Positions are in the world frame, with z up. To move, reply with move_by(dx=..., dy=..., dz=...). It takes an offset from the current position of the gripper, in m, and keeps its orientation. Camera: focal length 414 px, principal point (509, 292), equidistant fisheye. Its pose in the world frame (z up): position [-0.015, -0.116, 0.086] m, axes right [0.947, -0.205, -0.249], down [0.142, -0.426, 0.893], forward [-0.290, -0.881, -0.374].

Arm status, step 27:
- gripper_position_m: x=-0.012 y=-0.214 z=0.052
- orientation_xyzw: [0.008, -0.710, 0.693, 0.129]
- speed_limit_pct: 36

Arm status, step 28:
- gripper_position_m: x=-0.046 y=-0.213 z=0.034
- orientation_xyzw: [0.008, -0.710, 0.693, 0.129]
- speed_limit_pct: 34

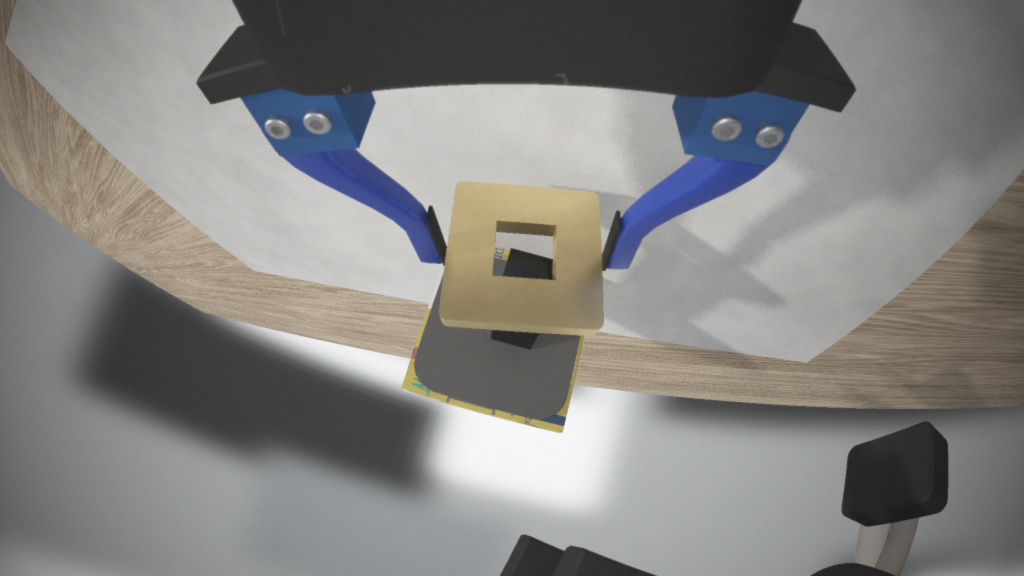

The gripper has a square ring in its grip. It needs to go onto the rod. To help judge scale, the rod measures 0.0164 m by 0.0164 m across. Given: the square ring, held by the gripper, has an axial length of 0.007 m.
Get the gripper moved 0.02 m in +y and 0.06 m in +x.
move_by(dx=0.060, dy=0.020, dz=0.000)
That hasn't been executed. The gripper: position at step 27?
x=-0.012 y=-0.214 z=0.052
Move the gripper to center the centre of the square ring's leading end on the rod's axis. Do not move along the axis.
move_by(dx=0.003, dy=-0.001, dz=0.003)
